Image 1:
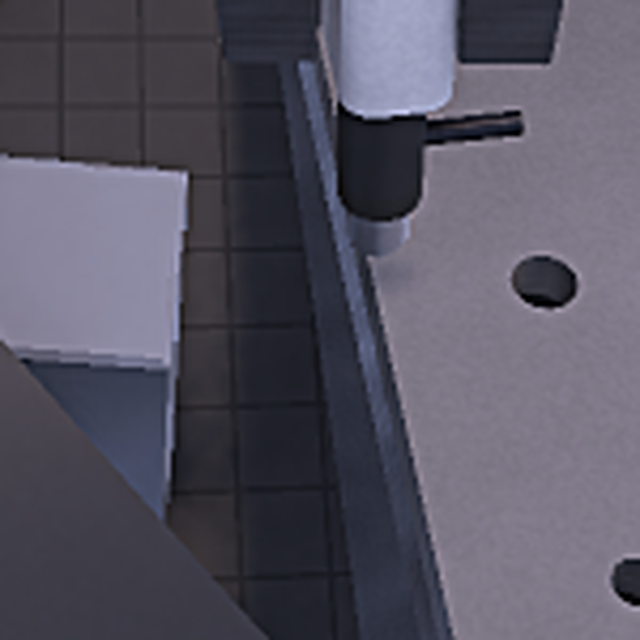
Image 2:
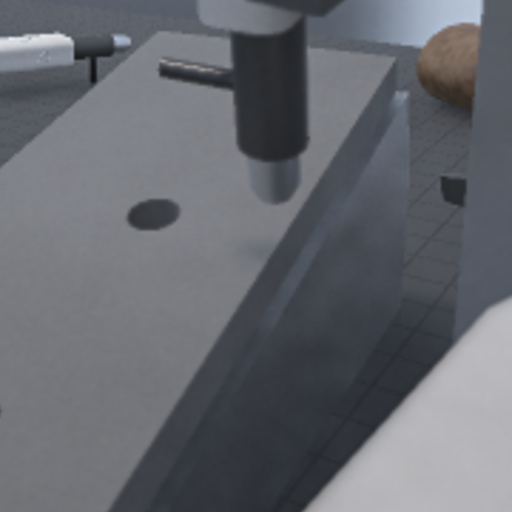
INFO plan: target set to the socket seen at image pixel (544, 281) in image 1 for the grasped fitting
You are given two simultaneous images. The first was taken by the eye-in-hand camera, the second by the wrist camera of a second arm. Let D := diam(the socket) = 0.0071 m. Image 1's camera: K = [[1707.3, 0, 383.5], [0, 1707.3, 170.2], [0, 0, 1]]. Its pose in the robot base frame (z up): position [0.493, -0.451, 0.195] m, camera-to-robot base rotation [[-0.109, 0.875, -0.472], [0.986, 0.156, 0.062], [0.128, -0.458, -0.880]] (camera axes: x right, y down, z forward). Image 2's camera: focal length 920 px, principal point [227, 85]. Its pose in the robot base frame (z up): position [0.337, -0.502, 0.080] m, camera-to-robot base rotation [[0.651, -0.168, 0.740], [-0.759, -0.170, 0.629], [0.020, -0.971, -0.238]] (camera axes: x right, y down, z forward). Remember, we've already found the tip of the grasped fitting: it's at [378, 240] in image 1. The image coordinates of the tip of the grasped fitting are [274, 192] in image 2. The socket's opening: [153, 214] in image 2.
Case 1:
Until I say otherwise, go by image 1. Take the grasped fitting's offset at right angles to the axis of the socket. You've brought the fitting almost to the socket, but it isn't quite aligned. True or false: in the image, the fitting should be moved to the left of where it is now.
False

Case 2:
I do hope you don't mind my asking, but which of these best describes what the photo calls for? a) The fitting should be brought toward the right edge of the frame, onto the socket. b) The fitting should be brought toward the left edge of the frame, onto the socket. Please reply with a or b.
a

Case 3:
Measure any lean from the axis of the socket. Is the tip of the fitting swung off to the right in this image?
Yes.

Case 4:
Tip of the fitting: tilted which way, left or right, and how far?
3° to the right

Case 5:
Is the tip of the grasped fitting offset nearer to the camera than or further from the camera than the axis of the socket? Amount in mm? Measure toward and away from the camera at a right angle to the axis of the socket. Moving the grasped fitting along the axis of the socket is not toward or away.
5.3 mm nearer

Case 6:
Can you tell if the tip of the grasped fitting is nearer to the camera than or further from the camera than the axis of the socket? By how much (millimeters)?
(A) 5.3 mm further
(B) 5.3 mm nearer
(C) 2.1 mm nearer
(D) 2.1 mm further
B

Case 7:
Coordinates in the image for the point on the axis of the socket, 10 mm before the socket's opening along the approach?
[559, 218]

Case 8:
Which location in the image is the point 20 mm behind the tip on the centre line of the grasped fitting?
[383, 95]

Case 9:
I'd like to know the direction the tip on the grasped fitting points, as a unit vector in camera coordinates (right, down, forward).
[-0.03, 0.69, 0.72]

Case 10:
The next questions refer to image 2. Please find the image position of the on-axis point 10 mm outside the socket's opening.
[142, 149]

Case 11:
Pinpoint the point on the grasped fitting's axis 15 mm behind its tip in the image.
[270, 83]

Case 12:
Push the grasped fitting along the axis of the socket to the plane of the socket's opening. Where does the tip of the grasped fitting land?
[279, 245]

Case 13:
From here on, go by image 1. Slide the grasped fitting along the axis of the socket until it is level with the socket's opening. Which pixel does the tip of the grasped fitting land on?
[372, 289]

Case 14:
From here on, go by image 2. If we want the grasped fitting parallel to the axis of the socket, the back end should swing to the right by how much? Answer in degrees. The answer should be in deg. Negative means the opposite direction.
-2

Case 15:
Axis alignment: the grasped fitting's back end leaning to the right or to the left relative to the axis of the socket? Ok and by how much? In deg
2° right

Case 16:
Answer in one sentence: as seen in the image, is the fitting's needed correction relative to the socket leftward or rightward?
Its needed correction is leftward.

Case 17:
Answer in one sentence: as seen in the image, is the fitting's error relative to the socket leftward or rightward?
Its error is rightward.
